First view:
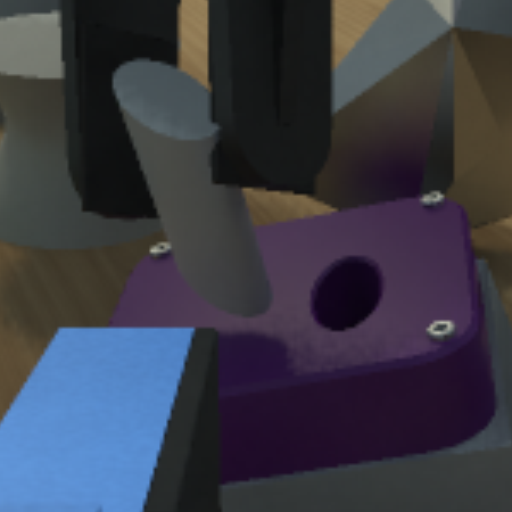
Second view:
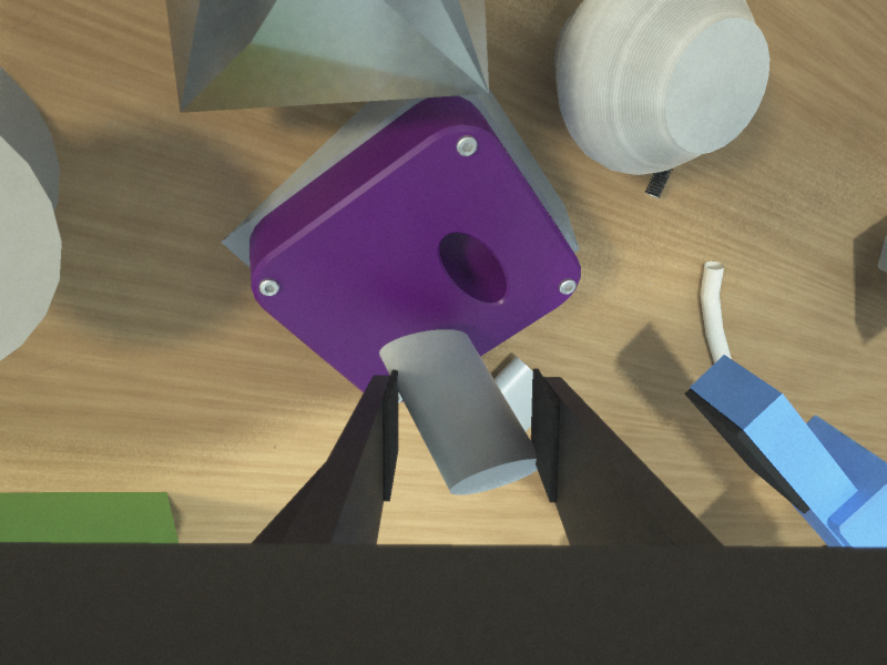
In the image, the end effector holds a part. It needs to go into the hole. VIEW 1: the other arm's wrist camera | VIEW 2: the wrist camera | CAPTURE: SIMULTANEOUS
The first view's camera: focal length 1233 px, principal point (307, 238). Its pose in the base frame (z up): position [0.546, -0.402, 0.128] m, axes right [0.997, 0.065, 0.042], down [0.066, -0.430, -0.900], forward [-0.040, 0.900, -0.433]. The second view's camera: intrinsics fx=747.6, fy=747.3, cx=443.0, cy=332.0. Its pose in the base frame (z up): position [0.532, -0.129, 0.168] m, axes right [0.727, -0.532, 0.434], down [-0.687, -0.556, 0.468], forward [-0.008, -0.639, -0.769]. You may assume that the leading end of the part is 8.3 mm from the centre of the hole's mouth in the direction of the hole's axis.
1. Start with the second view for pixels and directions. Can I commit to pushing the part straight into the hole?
Not yet. Swing the part's tail end 8.8 deg to the left and 17.2 deg toward the viewer, pivoting on its leading end. Roll it 36.2 deg clockwise, as seen from its tail end. Move the part 16 mm to the right and 8 mm toward the viewer. Then guide it straight in.
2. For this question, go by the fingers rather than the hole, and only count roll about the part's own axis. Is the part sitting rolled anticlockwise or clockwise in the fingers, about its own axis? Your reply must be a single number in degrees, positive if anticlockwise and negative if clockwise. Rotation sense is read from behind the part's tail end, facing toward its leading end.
-25.1
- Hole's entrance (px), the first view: (346, 290)
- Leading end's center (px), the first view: (222, 273)
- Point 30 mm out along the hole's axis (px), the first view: (302, 113)
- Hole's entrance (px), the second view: (474, 271)
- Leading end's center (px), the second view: (425, 345)
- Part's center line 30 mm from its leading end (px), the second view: (488, 458)
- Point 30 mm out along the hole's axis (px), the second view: (514, 361)
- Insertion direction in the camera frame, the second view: [-0.22, -0.64, 0.74]
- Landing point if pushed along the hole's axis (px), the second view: (418, 322)
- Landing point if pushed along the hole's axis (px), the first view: (235, 319)
